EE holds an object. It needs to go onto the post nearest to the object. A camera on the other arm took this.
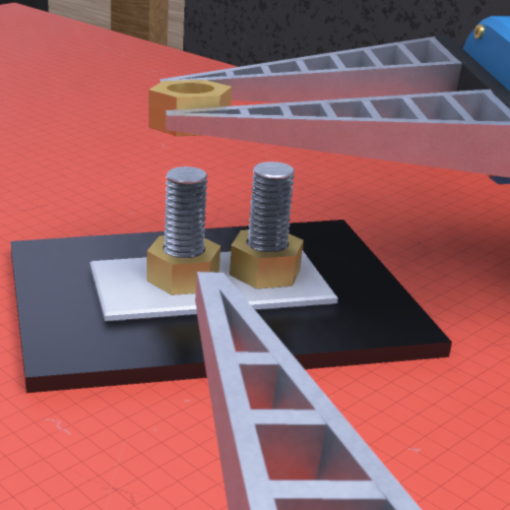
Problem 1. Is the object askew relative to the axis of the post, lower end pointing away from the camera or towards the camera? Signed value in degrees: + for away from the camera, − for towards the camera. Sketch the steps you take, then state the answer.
If it were straight, the object would be seen about 71° from end-on
It's seen about 75° from end-on
Its tail end leans 75 - 71 = 4° away from the camera, so its lower end points towards the camera
Answer: -4
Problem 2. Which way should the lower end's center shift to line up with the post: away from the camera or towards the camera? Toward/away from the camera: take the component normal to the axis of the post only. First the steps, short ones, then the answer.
Lower end at (189, 126), post at (187, 173)
Gap along the axis ≈ 21.9 mm
Pushed straight on, it lands at (187, 183)
Its miss has a component of 9.7 px towards the camera
Scale that way ≈ 1.01 px/mm
Offset = 9.7 / 1.01 = 9.6 mm
Answer: Away
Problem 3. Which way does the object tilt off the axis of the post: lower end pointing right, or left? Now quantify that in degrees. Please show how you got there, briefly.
Lower end at (189, 126)
10 mm back along its center line: (190, 98)
If it were straight, that would be at (190, 98)
The difference has a component of 0.2 px left
At about 2.86 px/mm, that's 0.2 / 2.86 = 0.1 mm
Its tail end leans asin(0.1 / 10) = 1° that way, so its lower end points right
Answer: Right, 1°
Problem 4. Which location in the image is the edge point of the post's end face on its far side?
(187, 166)
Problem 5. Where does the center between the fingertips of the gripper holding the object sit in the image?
(163, 103)
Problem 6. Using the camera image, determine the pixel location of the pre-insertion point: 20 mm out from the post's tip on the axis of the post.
(189, 122)
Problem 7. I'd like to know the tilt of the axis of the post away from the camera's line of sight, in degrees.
68°
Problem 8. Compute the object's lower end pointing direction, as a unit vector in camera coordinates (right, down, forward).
[0.01, 0.91, 0.42]
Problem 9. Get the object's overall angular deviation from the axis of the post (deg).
4°
